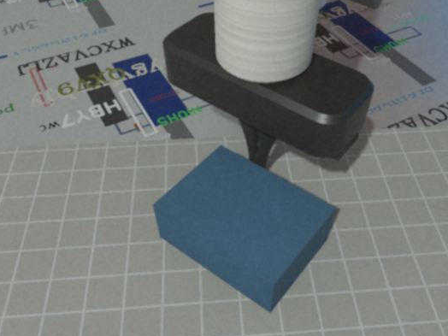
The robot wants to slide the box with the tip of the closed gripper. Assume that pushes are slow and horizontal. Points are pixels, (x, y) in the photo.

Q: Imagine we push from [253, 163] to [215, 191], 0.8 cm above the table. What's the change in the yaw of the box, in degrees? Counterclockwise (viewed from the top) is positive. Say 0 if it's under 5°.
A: 17
